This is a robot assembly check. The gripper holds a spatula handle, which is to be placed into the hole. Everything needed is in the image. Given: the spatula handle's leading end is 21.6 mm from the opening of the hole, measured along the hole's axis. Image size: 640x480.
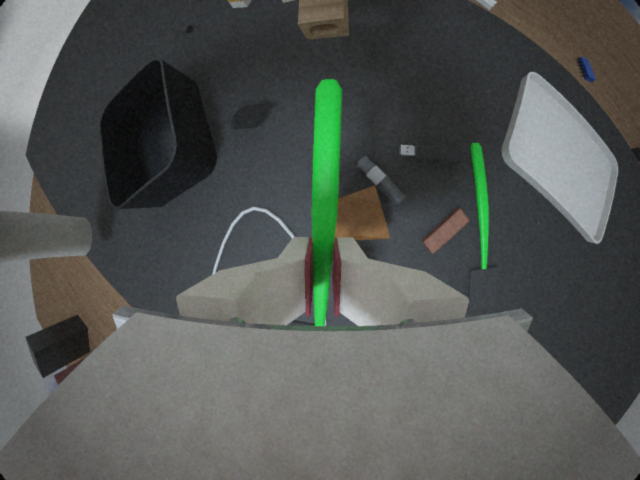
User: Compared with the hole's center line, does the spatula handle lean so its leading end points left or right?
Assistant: Right
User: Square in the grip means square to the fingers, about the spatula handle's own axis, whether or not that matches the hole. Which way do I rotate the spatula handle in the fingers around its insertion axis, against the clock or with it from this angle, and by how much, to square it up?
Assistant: With the clock, 13°
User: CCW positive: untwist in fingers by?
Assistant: -13°
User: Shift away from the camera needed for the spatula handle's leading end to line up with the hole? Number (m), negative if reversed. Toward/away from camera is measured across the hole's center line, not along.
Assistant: -0.0083
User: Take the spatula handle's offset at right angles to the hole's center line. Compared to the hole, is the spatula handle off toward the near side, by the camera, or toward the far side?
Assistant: Toward the far side, 8.3 mm.
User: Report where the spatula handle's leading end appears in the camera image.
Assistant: [329, 81]
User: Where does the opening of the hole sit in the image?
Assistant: [324, 29]
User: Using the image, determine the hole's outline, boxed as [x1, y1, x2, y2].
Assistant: [309, 23, 339, 35]
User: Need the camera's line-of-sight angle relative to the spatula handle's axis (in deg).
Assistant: 69
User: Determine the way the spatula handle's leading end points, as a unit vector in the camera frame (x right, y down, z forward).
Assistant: [0.03, -0.96, -0.27]
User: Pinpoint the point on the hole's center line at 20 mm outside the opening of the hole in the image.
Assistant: [324, 70]
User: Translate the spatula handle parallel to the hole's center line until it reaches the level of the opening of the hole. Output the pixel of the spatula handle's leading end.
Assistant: [329, 39]
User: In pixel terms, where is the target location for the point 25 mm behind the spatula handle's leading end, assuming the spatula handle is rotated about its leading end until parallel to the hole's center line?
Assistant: [329, 137]
